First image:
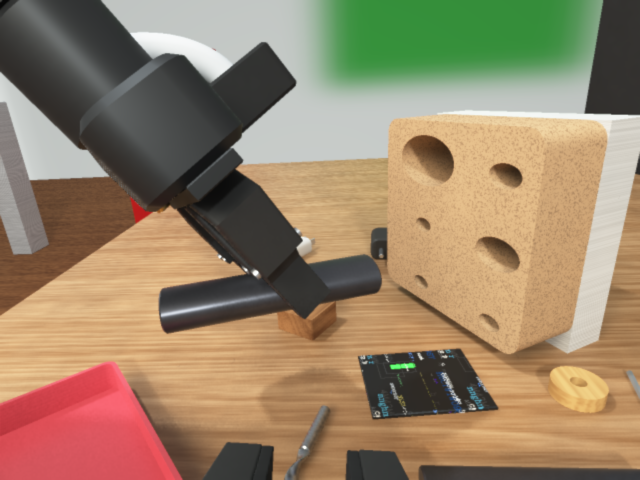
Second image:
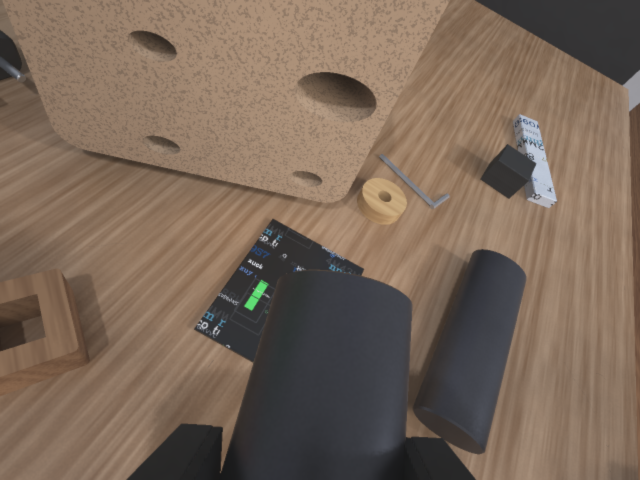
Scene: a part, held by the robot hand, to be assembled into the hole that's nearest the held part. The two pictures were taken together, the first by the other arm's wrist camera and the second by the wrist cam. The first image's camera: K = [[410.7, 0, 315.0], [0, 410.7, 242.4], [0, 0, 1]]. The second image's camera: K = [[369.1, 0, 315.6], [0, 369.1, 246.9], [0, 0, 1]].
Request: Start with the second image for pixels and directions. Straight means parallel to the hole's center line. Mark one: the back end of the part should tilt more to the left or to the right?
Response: right

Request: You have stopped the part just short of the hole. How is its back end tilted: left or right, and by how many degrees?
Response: Left, 8°

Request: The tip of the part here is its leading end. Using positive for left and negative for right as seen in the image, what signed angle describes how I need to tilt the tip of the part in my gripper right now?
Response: 8°

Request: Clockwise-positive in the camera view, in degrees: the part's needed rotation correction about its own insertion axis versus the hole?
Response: 15°

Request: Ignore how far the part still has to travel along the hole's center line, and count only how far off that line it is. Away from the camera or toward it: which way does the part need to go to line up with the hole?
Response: away

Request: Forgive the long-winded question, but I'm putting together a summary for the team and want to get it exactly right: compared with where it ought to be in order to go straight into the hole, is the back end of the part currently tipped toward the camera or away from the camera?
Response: Toward

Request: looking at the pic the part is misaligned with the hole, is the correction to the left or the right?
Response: to the left
